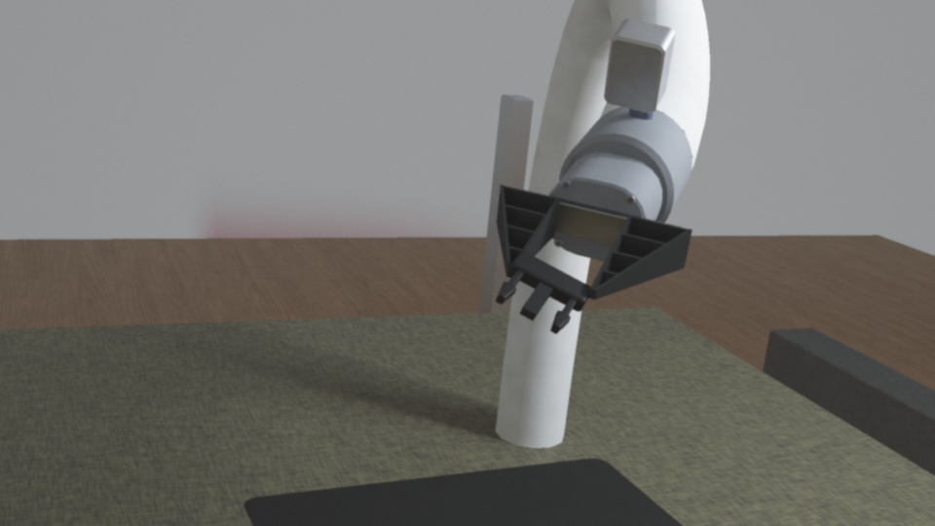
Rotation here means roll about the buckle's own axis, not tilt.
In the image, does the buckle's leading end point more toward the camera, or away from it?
toward
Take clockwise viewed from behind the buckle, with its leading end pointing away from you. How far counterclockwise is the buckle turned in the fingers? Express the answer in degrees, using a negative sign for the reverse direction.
15.5
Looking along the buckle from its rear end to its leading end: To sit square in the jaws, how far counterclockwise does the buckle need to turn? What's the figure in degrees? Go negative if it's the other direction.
-15.5
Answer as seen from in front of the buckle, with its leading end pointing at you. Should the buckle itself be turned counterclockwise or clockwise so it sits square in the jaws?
counterclockwise
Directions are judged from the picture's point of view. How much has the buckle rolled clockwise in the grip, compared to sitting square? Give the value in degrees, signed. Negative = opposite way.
15.5
